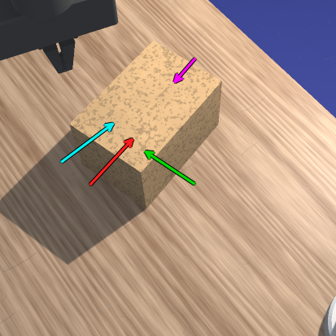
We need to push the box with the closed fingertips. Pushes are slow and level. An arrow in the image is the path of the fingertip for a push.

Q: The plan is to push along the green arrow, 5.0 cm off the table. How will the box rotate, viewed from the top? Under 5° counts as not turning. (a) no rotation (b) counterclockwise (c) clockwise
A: c
